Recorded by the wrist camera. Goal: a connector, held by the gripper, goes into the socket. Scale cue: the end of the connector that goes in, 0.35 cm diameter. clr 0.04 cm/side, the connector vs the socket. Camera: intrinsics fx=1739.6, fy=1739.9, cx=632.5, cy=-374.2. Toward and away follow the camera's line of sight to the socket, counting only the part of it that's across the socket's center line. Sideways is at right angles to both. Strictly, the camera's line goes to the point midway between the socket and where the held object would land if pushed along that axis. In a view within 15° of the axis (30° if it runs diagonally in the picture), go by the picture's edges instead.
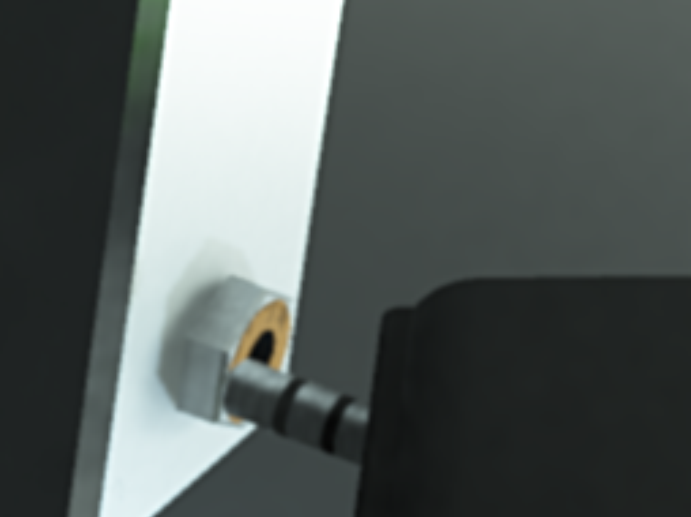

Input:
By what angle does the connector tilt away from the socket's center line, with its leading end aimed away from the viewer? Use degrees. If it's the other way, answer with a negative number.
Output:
0.2
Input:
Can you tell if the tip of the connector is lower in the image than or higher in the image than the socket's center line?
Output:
lower
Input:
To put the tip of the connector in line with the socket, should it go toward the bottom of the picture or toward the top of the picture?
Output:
up
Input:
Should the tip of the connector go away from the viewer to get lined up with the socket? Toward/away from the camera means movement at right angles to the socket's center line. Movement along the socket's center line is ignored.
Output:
yes
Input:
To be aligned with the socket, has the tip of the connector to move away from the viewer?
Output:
yes
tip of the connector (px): (231, 384)
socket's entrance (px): (258, 360)
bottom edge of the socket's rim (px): (245, 392)
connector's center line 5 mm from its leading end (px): (298, 409)
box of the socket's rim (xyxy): [241, 328, 274, 392]
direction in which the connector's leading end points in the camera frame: [-0.93, -0.18, 0.33]
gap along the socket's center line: 1.8 mm
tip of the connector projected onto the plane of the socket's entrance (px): (207, 375)
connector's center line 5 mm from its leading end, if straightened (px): (298, 409)
